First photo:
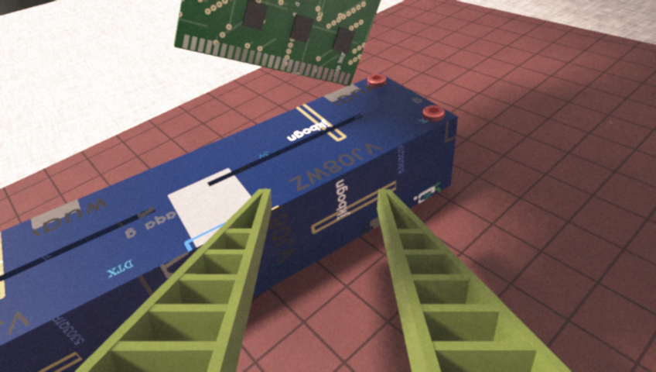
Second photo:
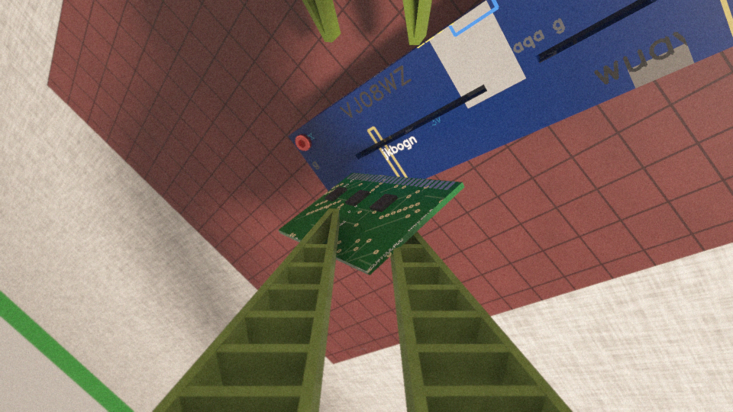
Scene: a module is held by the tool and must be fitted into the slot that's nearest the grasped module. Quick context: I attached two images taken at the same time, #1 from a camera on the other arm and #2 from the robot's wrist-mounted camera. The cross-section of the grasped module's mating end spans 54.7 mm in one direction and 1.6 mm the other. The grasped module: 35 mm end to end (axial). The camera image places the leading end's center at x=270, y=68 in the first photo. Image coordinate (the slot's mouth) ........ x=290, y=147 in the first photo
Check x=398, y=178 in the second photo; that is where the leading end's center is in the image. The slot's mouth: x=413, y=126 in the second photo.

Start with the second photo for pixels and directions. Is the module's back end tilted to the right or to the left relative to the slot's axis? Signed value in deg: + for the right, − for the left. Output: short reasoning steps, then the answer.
Leading end at x=398, y=178
20 mm back along its center line: x=352, y=216
If it were straight, that would be at x=374, y=212
The difference has a component of 26.1 px to the left
At about 3.31 px/mm, that's 26.1 / 3.31 = 7.9 mm
Its back end leans asin(7.9 / 20) = 23° that way, so its leading end points to the right
=> -23
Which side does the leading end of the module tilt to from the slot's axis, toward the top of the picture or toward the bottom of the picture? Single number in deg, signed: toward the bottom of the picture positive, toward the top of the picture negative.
-15
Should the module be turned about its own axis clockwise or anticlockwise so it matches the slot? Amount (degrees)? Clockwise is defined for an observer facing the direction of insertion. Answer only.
10 deg anticlockwise
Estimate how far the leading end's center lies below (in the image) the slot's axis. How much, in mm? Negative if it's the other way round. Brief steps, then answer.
Leading end at x=398, y=178, slot at x=413, y=126
Gap along the axis ≈ 23.6 mm
Pushed straight in, it lands at x=420, y=147
Its miss has a component of 19.0 px toward the bottom of the picture
Scale that way ≈ 2.59 px/mm
Offset = 19.0 / 2.59 = 7.3 mm
=> 7.3
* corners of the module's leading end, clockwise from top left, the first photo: x=176, y=46, x=345, y=84, x=348, y=86, x=176, y=48
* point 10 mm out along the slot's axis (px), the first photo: x=284, y=120
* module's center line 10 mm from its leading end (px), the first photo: x=279, y=34
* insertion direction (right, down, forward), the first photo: [0.10, 0.75, 0.66]
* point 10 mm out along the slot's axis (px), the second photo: x=404, y=138
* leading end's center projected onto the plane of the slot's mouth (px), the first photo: x=283, y=134
